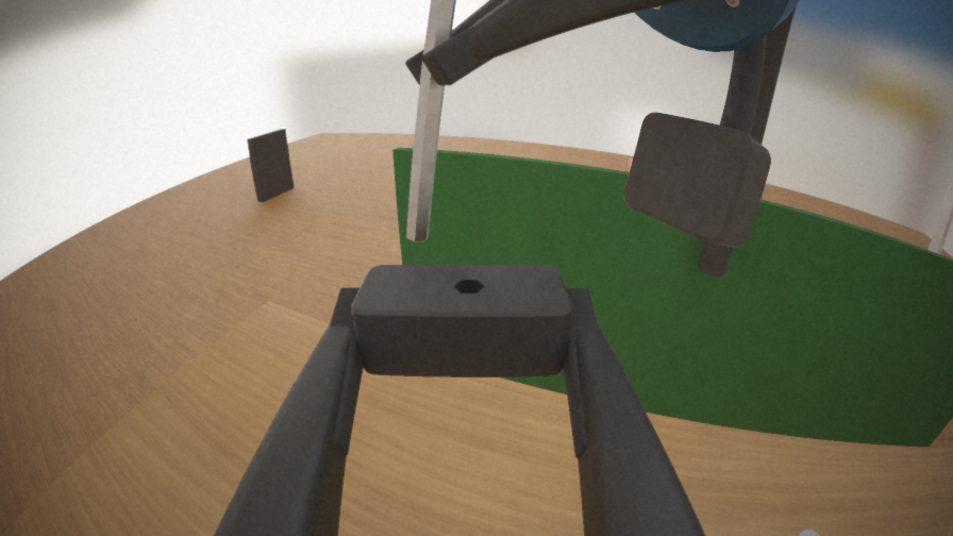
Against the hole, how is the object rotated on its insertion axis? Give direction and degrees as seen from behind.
Anticlockwise 24°
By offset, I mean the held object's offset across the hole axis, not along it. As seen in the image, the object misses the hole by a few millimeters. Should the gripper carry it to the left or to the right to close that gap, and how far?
To the right, 11.2 mm
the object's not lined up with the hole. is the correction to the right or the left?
to the right
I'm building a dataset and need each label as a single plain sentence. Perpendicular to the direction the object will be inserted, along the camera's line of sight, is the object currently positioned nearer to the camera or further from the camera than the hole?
It is positioned further from the camera.
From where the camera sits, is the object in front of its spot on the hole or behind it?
behind
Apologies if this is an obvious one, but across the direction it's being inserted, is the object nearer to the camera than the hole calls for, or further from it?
further
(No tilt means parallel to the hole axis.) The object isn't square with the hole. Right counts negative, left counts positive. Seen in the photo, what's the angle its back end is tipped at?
-8°
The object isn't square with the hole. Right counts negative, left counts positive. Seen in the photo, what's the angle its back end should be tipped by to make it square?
8°
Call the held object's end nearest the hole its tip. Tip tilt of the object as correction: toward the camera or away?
As correction, the tip should be tilted 3° toward the camera.
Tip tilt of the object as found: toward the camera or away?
As found, the tip is tilted 3° away from the camera.
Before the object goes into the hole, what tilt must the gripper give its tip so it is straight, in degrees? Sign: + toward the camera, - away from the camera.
+3°
